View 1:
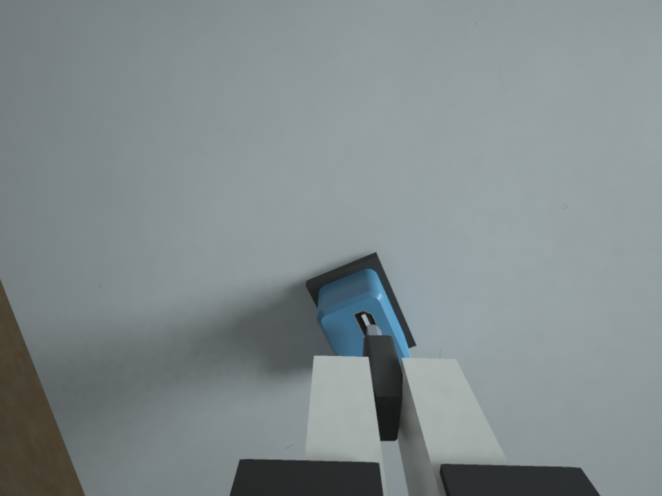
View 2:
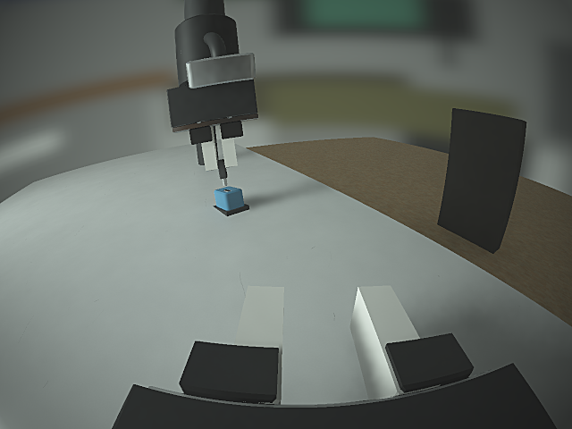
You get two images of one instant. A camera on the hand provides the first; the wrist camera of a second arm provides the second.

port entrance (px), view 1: (369, 329)
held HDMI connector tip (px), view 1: (372, 342)
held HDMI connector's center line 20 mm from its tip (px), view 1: (381, 388)
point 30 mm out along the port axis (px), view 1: (380, 391)
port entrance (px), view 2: (226, 190)
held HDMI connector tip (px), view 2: (225, 185)
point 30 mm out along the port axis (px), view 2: (222, 165)
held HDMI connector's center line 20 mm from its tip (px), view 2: (222, 168)
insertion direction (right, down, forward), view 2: [0.11, 0.94, 0.32]
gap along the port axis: 6.4 mm
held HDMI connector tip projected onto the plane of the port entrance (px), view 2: (226, 190)
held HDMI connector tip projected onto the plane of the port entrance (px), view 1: (370, 331)
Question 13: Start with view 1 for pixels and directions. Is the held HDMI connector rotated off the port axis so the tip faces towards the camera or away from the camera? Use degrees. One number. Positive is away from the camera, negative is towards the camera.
-3
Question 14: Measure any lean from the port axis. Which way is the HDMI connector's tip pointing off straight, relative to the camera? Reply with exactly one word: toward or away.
toward
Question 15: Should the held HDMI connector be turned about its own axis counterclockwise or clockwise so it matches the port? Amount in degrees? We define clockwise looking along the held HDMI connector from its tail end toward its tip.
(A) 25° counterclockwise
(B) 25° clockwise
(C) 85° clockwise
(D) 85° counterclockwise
A
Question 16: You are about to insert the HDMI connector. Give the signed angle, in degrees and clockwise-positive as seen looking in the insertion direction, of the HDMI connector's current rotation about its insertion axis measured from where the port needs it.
+25°
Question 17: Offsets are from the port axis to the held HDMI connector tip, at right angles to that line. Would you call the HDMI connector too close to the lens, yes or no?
No
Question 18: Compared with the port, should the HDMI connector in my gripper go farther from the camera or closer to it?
It should go closer to the camera.
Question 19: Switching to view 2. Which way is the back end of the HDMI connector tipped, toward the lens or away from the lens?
Away from the lens
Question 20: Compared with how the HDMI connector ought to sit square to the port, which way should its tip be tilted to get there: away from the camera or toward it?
Away from the camera
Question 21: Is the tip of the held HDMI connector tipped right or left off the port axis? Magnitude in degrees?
1° right
